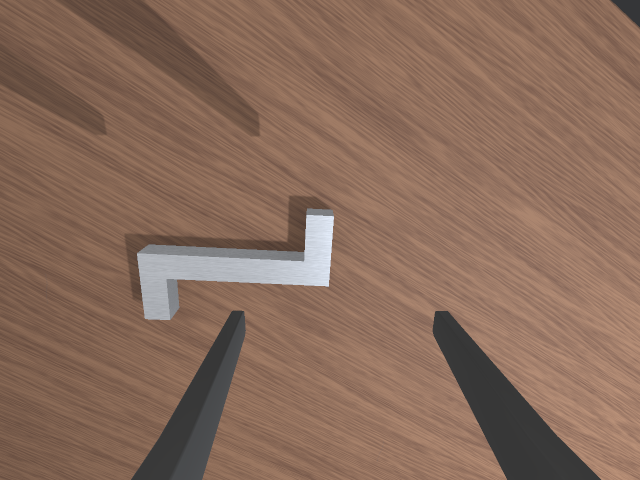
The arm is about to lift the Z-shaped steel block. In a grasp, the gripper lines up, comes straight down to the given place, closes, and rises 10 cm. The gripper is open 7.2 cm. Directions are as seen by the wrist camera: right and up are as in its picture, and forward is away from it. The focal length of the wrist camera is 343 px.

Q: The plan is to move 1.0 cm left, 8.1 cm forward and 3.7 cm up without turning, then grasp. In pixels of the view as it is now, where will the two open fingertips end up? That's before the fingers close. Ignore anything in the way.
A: (257, 230) and (374, 231)

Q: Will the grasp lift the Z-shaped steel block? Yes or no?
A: No

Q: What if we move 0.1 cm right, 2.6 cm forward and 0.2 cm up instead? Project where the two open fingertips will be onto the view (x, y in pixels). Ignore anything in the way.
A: (258, 303) and (416, 303)

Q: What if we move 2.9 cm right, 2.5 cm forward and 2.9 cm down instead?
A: (320, 373) and (478, 372)
